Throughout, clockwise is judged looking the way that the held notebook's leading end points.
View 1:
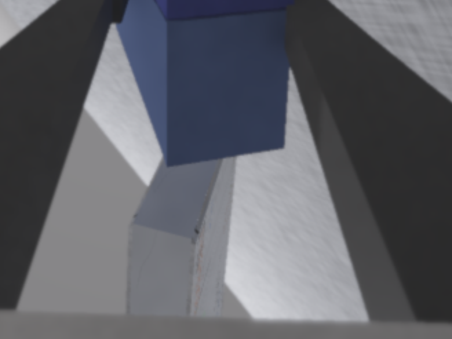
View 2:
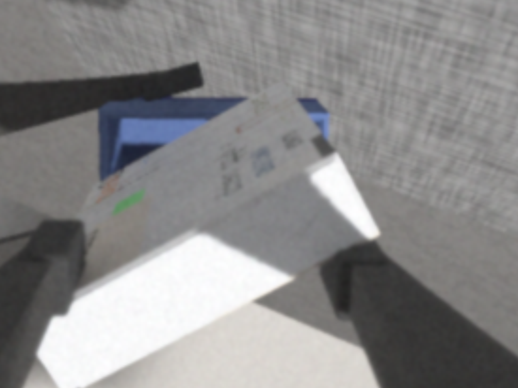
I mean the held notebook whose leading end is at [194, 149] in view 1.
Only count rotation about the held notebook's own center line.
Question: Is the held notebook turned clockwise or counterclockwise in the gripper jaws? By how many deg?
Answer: 30° counterclockwise
